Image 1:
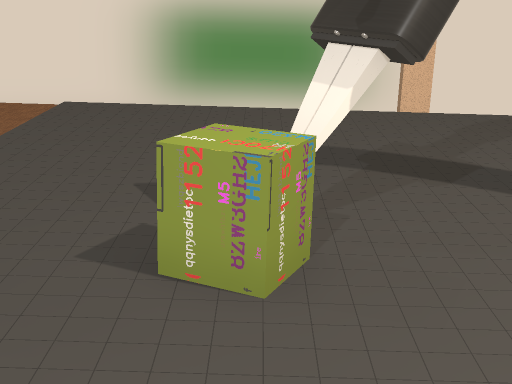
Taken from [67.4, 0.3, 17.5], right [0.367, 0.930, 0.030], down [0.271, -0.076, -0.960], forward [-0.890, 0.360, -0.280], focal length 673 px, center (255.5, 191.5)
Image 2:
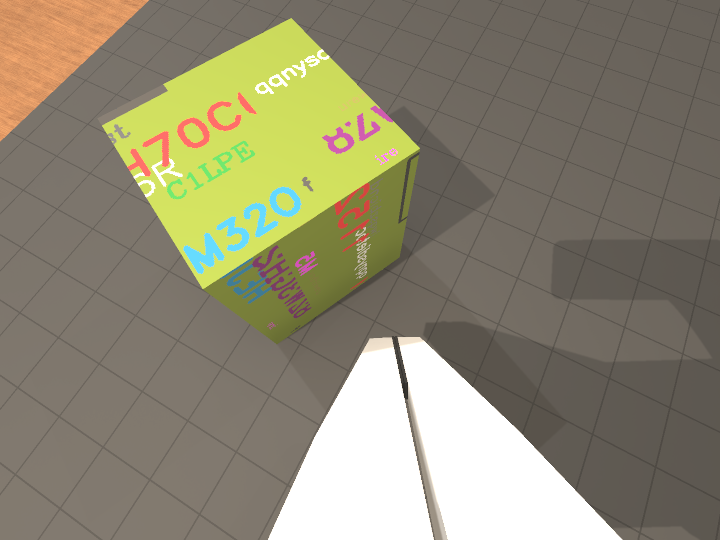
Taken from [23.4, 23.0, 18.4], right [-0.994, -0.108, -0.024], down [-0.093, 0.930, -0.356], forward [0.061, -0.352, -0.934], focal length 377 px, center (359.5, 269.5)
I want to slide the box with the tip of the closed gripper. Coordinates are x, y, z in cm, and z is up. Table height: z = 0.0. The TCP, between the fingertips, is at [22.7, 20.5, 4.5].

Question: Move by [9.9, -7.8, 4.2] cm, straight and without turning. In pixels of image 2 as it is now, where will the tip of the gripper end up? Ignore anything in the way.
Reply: [139, 71]

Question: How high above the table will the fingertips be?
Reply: 8.7 cm

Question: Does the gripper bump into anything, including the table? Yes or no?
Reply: Yes

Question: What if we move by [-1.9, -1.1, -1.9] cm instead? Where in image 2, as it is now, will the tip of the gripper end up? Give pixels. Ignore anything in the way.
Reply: [439, 329]

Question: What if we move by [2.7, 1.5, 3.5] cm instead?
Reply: [298, 366]
